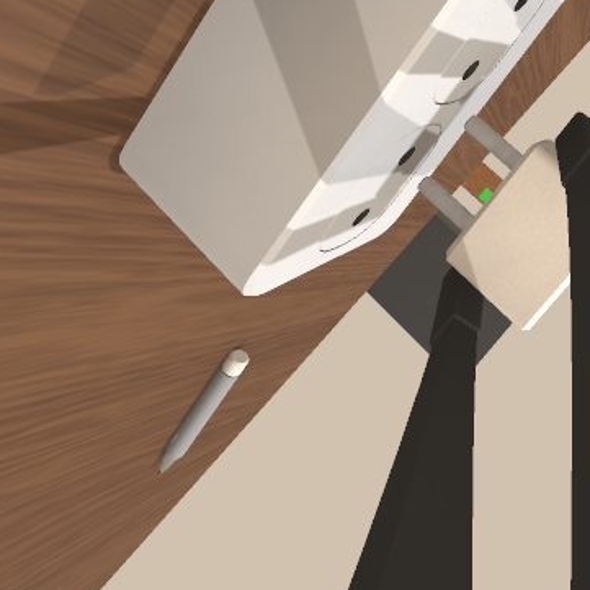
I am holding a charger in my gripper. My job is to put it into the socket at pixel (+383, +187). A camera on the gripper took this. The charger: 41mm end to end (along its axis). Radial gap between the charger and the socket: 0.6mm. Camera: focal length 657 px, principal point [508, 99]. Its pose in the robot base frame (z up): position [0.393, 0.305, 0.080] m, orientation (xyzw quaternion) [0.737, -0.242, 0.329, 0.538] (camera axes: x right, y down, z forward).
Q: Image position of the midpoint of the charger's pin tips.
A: [445, 151]
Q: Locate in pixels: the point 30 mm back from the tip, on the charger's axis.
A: [541, 237]
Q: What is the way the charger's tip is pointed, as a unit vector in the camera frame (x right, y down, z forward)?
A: [-0.75, -0.63, 0.20]
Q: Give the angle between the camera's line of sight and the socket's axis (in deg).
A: 75°
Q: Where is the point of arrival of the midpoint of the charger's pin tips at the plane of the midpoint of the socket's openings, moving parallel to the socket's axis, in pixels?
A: [430, 137]
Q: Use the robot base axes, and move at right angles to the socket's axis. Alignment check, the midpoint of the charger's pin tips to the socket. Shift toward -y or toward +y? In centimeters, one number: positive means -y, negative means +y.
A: 0.04
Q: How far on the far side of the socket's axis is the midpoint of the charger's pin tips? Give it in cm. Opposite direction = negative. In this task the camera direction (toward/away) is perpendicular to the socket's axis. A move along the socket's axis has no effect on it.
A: 0.05
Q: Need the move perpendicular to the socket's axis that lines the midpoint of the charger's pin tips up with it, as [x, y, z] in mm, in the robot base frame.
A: [-15.8, -0.4, 0.0]
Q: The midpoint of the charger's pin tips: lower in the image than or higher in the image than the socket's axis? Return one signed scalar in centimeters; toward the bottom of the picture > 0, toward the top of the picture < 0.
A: -1.58
